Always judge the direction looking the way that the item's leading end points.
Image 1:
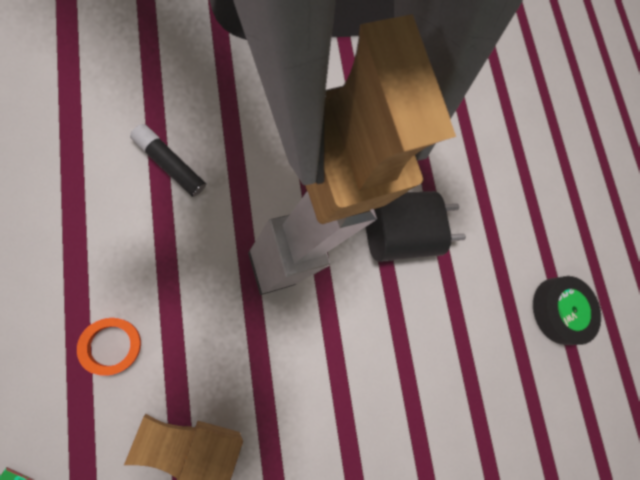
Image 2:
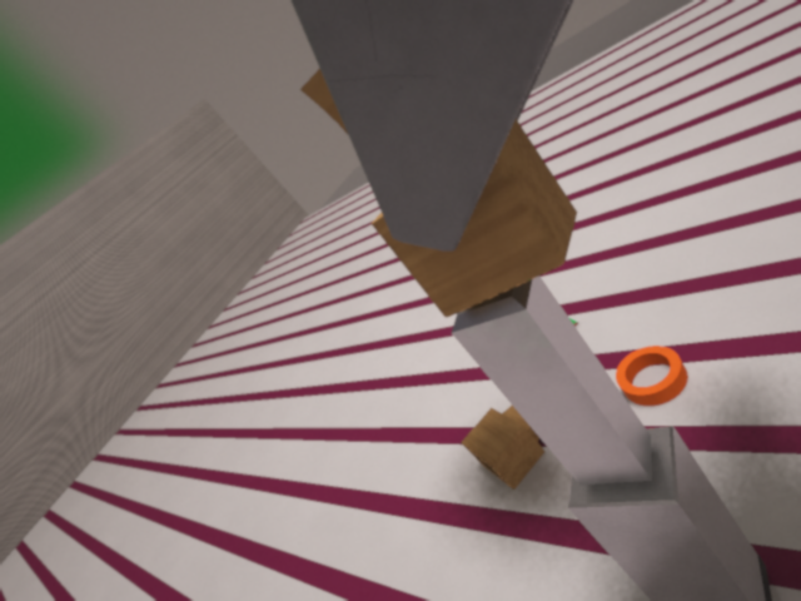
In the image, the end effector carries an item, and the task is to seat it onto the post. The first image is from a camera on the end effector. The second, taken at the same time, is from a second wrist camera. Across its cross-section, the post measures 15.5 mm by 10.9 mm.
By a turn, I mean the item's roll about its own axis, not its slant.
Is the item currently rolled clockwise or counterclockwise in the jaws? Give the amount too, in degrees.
2 degrees counterclockwise
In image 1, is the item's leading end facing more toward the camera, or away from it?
Away
